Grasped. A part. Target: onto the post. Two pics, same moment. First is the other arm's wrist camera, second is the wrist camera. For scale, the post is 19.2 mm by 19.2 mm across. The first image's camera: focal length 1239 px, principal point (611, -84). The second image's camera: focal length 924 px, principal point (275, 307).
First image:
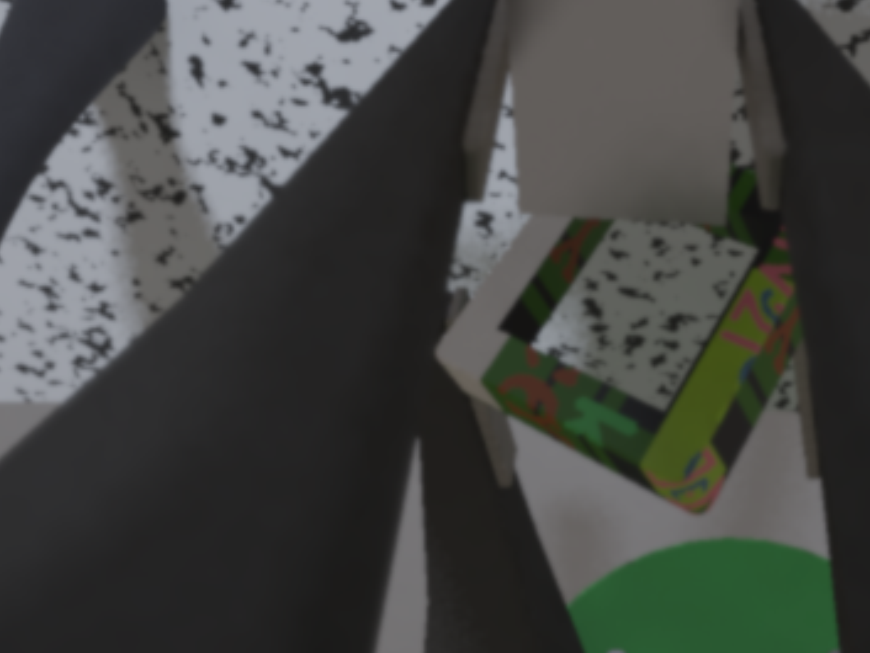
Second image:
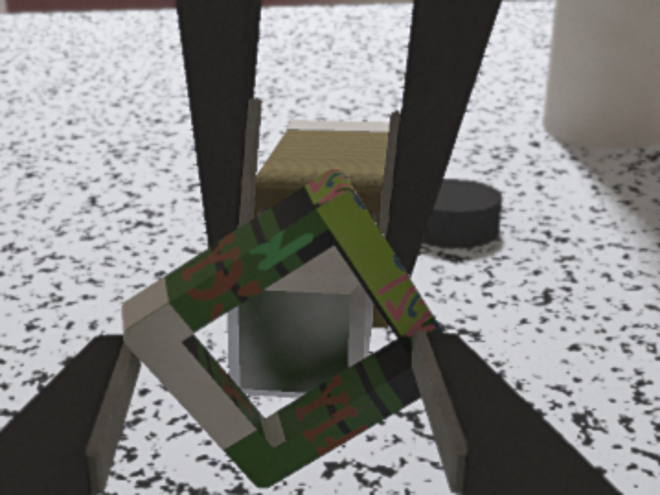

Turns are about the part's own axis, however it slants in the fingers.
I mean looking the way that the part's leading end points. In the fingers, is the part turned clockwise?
No

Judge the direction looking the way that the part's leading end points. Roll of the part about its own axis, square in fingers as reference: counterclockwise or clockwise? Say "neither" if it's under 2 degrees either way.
Counterclockwise

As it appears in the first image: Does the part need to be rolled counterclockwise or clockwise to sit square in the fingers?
Counterclockwise

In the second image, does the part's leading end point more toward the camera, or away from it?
Away

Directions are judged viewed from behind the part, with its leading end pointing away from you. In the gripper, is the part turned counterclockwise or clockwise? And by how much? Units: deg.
Counterclockwise, 31 degrees
